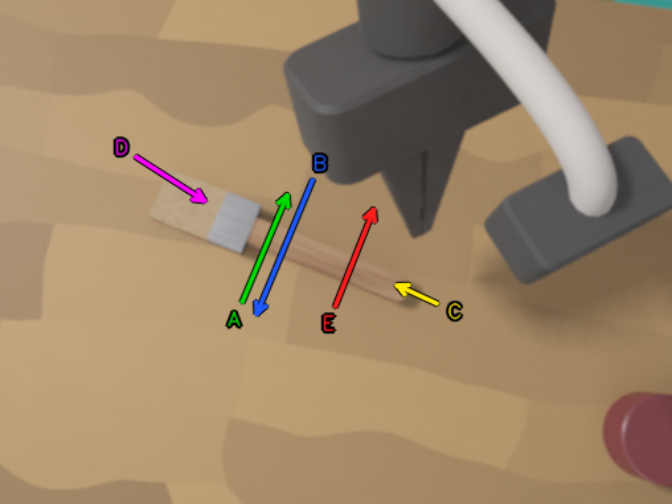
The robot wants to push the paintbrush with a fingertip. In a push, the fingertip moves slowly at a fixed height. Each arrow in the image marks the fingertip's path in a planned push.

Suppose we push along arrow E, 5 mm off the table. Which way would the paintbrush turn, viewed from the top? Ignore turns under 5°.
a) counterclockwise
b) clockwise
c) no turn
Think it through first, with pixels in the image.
The push goes from (335, 306) to (373, 209).
In the image, it goes mostly up.
The center of mass is at (261, 234).
The push's line passes right of the center of mass.
Pushing up, right of the center of mass, turns it counterclockwise.
Answer: a
